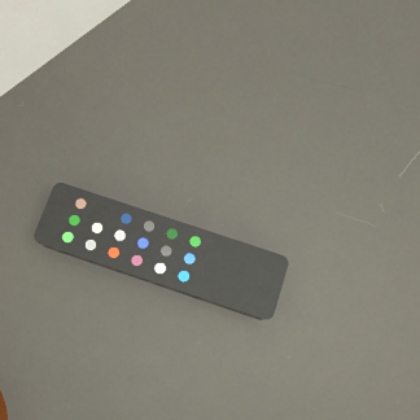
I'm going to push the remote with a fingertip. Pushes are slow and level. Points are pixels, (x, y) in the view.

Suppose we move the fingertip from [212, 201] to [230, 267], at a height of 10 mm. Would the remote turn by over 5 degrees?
Yes.
